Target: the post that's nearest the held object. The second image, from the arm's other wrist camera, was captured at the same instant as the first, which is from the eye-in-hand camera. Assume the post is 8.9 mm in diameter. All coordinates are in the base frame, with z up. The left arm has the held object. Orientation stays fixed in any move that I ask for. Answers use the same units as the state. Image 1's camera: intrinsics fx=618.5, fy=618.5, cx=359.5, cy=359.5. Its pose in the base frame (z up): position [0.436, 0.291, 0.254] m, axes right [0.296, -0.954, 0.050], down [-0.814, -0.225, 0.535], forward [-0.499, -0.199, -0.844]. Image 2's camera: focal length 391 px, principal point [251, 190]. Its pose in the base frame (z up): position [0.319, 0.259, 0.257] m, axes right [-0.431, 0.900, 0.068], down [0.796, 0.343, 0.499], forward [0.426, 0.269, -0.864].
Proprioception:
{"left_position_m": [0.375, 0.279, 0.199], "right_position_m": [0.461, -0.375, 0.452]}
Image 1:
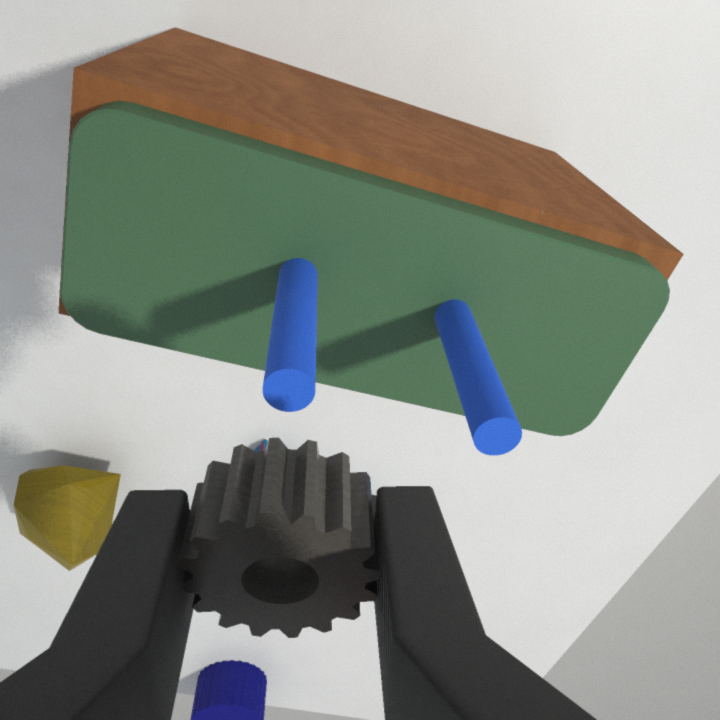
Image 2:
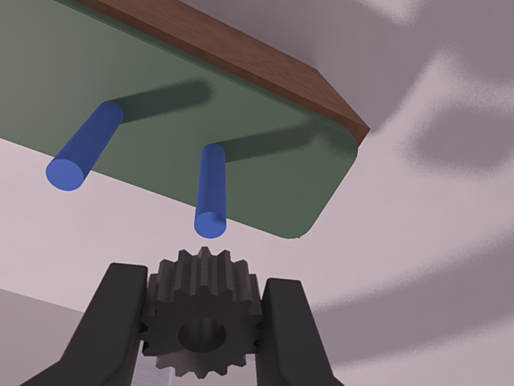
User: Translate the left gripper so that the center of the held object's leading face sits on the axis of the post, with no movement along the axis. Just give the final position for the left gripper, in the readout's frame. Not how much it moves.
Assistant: [0.375, 0.280, 0.199]
